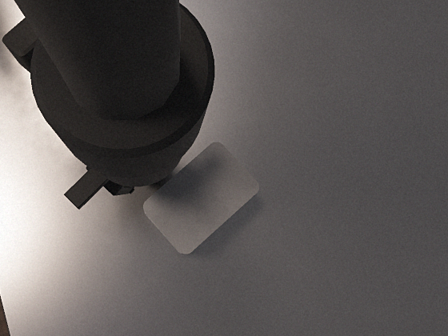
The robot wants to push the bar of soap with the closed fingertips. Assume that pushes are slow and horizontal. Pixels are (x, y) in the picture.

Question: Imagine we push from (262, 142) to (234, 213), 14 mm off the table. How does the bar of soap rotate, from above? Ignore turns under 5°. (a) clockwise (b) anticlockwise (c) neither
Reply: a
